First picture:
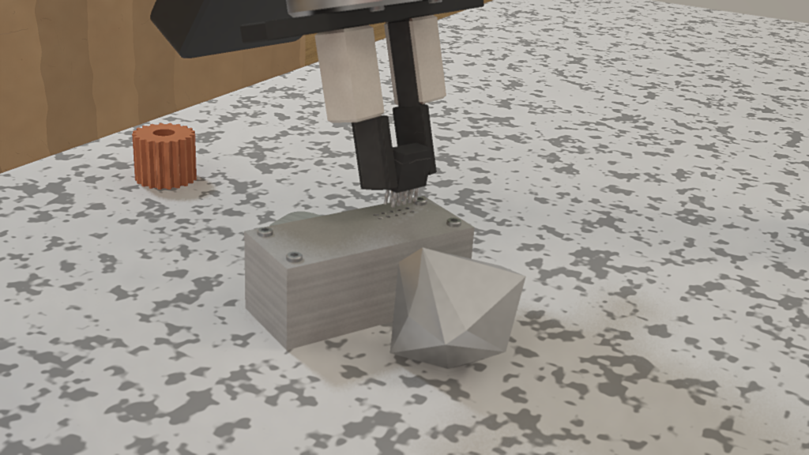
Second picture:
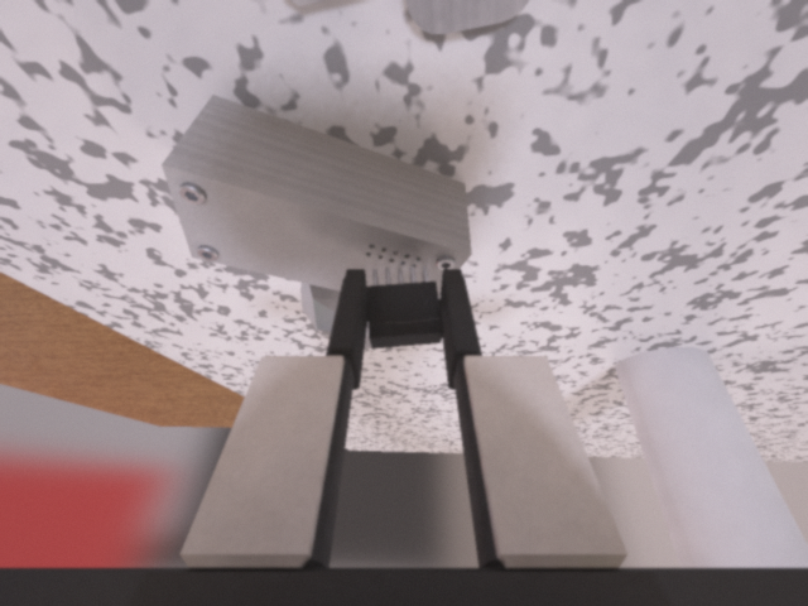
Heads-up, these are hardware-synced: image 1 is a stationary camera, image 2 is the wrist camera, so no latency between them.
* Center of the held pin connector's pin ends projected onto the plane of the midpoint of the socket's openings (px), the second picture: (400, 260)
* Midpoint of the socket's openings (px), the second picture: (393, 257)
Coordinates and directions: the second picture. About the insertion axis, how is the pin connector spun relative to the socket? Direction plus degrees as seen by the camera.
CCW 20°
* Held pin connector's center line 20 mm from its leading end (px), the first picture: (409, 151)
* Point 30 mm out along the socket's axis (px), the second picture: (386, 353)
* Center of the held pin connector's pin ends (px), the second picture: (399, 271)
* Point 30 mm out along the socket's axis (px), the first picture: (397, 137)
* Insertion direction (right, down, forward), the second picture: [0.04, -0.84, 0.53]
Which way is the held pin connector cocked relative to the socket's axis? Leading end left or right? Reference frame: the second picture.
Left
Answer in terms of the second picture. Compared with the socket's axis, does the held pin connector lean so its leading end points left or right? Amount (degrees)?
Left, 8 degrees
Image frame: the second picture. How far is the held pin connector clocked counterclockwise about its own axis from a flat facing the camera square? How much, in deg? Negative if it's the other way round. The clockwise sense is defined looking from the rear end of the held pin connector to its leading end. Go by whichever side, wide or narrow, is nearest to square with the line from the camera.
-3
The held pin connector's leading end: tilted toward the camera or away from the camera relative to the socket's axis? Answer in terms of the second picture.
Toward
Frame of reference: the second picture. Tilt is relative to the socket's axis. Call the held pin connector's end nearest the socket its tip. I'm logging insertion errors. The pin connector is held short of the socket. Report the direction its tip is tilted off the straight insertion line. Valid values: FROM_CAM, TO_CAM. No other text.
TO_CAM
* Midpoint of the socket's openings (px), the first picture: (393, 213)
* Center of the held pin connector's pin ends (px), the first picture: (400, 202)
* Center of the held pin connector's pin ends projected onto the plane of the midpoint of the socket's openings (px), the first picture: (399, 212)
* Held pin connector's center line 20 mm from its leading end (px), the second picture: (406, 336)
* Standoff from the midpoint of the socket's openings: 4.3 mm
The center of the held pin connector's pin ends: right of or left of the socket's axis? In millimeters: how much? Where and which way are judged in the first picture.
Right, 2.2 mm
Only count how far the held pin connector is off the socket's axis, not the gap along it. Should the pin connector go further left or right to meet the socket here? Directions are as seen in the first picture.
left
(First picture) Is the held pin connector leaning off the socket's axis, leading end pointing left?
Yes
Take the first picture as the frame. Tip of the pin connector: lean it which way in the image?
Right
